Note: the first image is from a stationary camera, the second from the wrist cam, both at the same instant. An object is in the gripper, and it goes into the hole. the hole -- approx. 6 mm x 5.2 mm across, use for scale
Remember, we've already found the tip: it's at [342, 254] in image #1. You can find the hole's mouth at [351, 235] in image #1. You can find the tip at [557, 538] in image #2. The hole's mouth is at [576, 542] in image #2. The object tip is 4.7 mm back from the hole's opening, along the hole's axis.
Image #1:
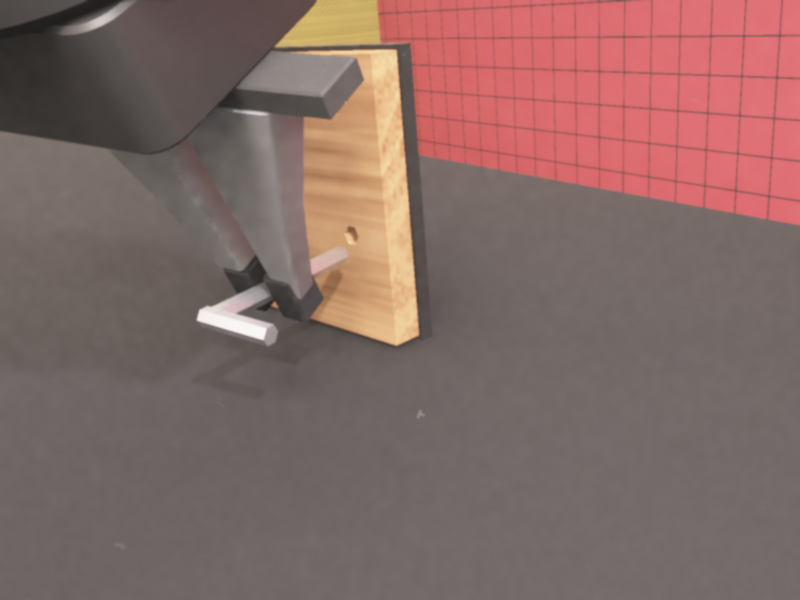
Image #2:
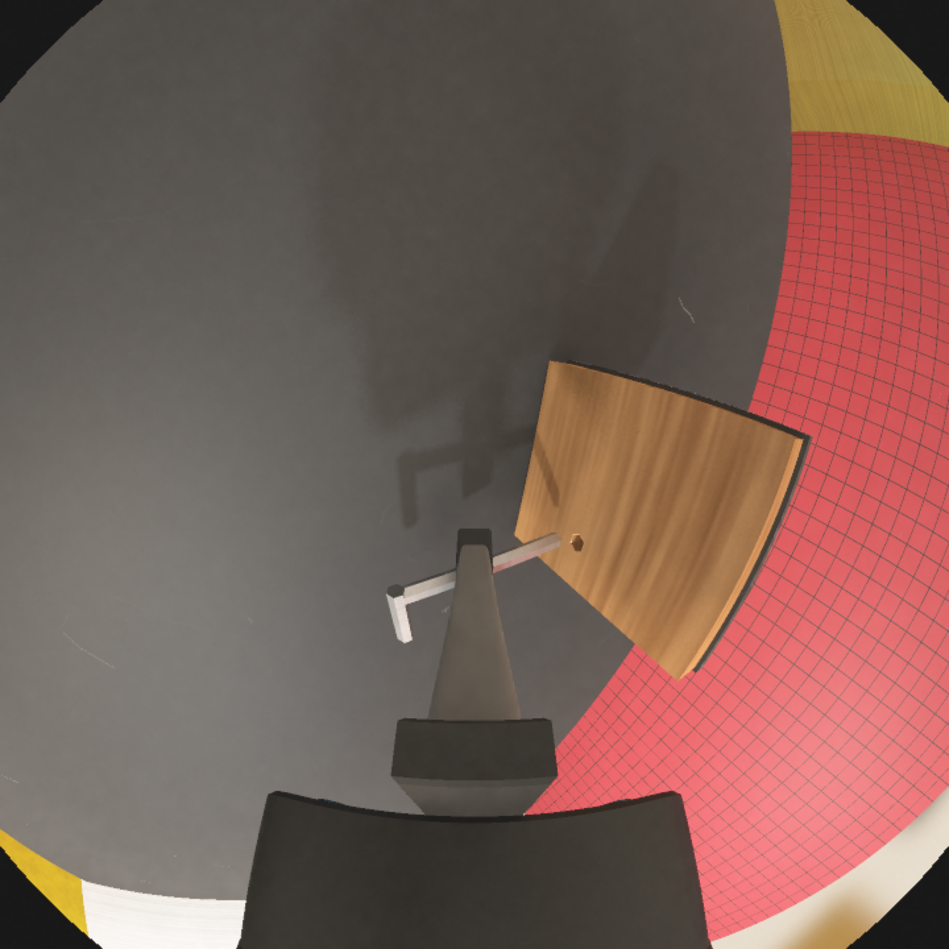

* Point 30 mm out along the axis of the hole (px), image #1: [272, 261]
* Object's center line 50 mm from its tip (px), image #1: [225, 312]
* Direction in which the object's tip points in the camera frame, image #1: [0.54, -0.34, 0.77]
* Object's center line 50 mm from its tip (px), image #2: [412, 592]
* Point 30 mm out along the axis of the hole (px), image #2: [500, 559]
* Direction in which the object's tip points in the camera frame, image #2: [0.89, -0.23, 0.39]
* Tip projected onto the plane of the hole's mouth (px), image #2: [567, 536]
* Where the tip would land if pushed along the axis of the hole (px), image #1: [353, 250]
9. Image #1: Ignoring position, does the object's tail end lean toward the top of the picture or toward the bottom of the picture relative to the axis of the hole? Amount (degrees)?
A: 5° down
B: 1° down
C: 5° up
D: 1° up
A
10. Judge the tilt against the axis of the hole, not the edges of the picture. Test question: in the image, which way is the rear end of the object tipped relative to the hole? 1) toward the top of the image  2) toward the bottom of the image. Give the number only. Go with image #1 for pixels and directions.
2
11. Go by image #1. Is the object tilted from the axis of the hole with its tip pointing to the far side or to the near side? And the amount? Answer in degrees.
Far side, 11°
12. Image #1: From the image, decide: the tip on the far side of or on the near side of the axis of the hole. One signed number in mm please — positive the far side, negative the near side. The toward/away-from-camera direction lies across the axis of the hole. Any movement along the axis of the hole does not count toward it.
+1.3
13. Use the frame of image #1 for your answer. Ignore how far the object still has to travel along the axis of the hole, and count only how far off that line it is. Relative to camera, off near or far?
Far
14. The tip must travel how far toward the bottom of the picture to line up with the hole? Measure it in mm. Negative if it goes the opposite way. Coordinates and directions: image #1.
-4.6
